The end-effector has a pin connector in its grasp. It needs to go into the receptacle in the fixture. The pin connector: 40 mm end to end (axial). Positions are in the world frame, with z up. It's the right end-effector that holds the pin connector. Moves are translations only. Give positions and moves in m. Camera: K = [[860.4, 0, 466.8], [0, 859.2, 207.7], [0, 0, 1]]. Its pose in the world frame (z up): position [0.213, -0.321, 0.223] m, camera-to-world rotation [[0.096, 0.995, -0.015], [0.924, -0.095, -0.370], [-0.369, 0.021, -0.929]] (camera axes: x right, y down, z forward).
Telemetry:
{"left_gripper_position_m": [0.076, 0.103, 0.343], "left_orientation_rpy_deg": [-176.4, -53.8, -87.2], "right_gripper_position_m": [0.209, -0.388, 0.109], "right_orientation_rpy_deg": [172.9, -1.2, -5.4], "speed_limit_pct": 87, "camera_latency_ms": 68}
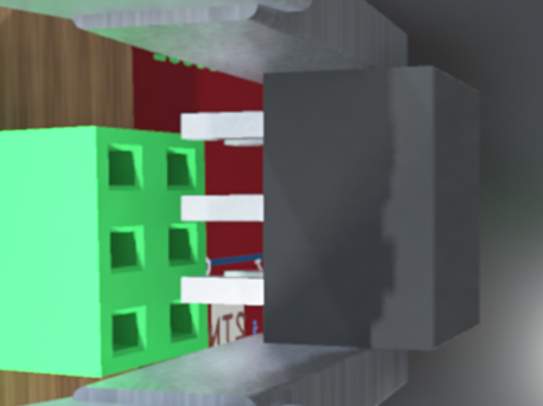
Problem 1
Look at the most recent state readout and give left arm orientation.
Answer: [-176.4, -53.8, -87.2]
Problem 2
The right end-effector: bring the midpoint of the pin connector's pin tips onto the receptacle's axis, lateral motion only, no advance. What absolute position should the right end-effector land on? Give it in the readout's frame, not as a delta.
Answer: [0.215, -0.389, 0.114]
